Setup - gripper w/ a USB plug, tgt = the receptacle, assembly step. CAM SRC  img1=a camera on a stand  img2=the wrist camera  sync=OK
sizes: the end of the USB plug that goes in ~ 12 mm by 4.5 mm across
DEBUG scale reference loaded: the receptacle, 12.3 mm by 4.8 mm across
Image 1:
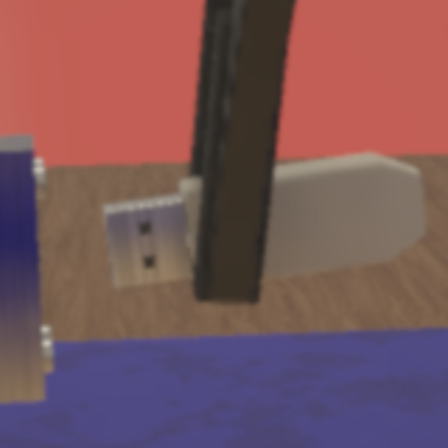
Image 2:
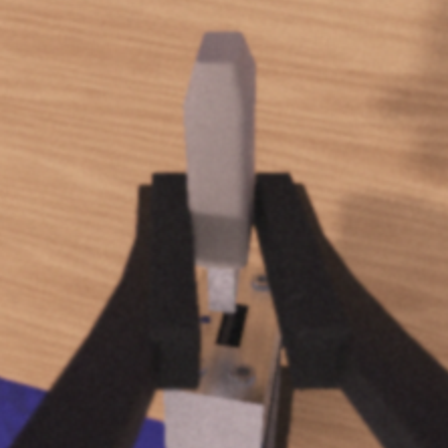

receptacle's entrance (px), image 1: [38, 265]
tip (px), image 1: [108, 247]
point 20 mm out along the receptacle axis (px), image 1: [172, 258]
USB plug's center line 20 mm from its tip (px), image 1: [239, 227]
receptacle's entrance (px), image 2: [232, 324]
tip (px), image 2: [225, 288]
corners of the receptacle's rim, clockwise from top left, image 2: [225, 301], [249, 305], [239, 348], [214, 344]
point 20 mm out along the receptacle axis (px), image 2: [235, 240]
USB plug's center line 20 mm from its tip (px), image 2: [223, 202]
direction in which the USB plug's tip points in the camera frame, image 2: [0.07, 0.78, 0.62]
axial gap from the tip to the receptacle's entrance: 10 mm
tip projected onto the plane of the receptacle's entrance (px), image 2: [224, 330]
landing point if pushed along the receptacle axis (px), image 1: [38, 250]
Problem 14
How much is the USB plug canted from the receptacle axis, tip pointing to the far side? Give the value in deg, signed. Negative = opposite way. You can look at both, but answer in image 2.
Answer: 5.6
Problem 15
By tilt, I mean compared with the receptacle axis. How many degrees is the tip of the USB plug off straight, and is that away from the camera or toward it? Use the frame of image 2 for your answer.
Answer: 5.6°, away from the camera
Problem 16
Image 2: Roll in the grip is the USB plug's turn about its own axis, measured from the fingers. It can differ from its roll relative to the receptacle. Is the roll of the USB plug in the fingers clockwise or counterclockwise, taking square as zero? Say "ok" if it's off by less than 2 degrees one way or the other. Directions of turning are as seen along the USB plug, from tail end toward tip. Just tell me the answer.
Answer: clockwise
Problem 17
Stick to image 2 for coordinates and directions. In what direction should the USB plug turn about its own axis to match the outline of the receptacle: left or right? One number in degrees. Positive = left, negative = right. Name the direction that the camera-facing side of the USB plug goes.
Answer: 3.4
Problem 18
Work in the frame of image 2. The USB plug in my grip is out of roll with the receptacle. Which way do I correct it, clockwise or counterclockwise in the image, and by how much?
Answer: Clockwise, by 3.4°.
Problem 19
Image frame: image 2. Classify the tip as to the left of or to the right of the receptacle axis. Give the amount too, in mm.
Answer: 1 mm left
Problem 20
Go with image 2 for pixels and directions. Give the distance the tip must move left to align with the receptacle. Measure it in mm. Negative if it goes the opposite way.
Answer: -1
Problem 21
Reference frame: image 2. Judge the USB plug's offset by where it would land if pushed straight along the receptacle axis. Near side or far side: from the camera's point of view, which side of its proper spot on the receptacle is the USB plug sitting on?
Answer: Near side
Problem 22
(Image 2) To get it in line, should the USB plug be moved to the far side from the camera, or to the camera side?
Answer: To the far side from the camera, 2 mm.
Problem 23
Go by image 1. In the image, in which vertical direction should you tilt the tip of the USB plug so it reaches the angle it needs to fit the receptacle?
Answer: Up
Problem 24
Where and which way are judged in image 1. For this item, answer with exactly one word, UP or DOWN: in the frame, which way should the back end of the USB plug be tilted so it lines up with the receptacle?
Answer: DOWN
